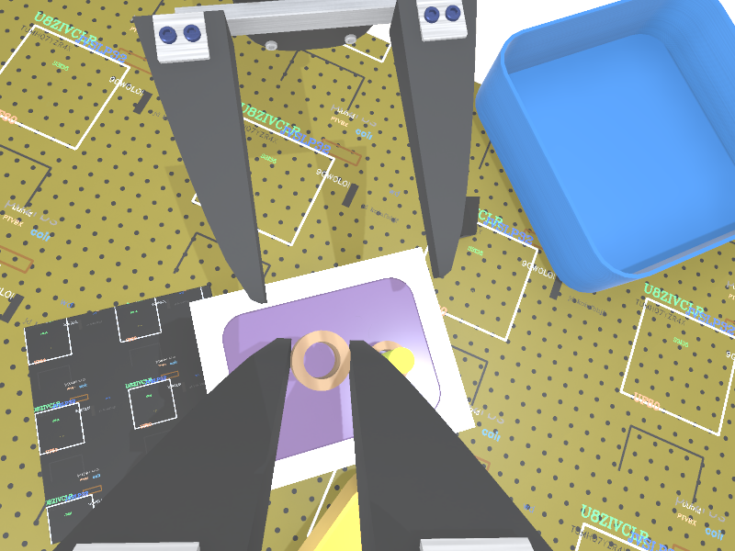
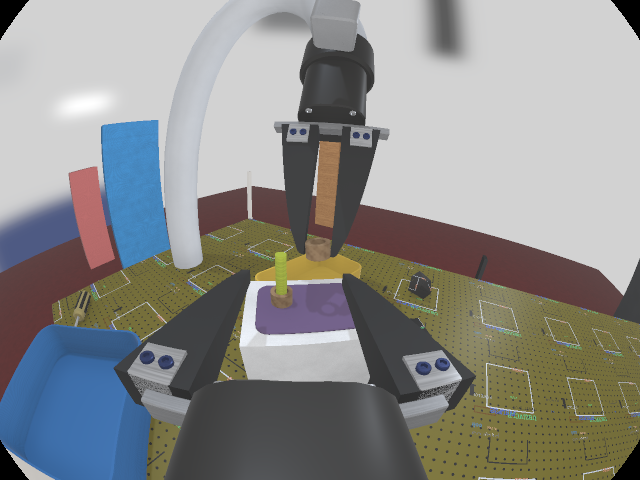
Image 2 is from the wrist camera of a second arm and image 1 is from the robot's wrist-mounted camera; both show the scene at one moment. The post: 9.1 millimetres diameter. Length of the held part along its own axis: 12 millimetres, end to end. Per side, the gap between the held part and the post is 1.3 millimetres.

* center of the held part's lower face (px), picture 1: [317, 359]
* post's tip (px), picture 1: [401, 360]
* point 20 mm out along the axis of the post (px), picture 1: [413, 358]
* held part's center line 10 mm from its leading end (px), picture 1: [321, 360]
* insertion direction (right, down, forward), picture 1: [-0.10, 0.21, 0.97]
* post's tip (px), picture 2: [280, 254]
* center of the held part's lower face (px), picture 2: [318, 256]
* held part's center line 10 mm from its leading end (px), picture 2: [317, 243]
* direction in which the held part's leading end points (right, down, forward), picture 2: [0.06, 0.94, 0.33]
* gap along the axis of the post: 1.6 mm
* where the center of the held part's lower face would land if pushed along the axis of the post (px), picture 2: [318, 258]
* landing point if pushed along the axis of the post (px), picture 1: [317, 359]
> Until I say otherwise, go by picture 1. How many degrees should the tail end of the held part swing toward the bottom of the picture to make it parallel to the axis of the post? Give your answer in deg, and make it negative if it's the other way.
-3
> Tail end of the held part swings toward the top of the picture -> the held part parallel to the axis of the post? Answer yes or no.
yes
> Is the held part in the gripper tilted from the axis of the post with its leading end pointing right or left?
left
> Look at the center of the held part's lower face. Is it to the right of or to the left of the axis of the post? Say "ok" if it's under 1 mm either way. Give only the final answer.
left
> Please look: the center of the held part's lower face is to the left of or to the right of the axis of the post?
left
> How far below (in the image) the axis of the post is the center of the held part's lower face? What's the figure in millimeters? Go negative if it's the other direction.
-0.1
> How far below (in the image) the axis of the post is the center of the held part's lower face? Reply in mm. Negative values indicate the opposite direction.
-0.1
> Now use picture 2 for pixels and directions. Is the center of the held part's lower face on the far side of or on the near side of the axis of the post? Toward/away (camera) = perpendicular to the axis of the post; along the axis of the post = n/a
near side
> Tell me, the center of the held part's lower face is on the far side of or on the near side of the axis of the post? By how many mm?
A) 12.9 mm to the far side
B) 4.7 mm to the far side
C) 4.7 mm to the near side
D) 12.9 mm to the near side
C
